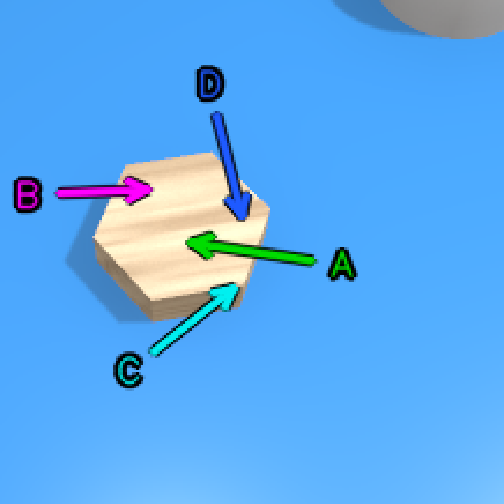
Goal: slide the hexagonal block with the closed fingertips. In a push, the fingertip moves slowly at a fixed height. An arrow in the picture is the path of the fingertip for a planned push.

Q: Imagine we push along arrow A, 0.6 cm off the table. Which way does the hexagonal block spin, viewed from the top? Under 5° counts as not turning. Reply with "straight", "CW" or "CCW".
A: straight
